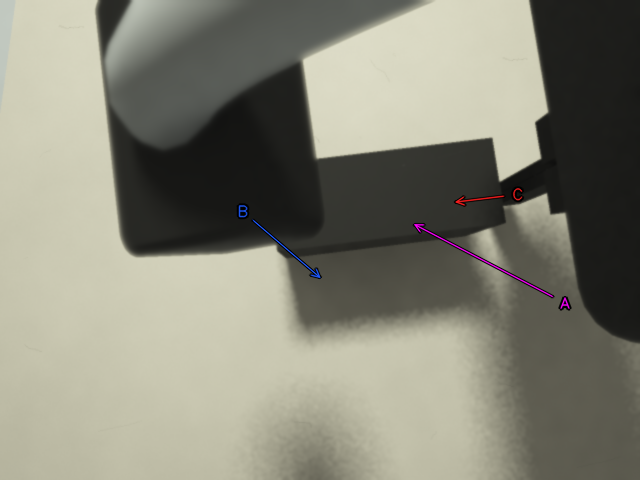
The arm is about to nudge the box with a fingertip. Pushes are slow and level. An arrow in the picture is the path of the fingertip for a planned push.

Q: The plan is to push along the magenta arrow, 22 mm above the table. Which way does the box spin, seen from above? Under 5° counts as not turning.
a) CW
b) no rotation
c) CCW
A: c
